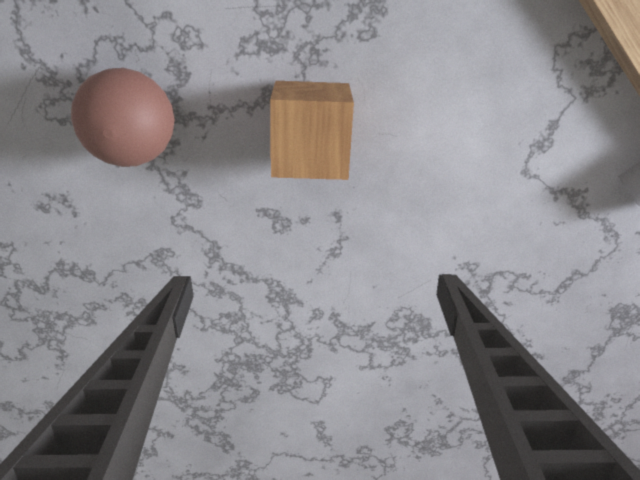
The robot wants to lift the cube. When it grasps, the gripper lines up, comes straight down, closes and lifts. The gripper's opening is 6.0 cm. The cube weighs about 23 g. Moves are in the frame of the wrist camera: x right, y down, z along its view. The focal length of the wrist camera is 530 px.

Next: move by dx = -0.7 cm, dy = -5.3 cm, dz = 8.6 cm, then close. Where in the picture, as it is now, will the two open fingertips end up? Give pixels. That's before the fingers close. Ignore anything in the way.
(227, 137) and (374, 136)

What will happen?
The fingers miss it, and close on air.

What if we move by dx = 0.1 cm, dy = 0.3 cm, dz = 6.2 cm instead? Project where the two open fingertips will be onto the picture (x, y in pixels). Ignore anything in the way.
(236, 279) and (402, 278)

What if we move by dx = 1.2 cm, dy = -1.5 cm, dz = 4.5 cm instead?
(262, 228) and (444, 227)
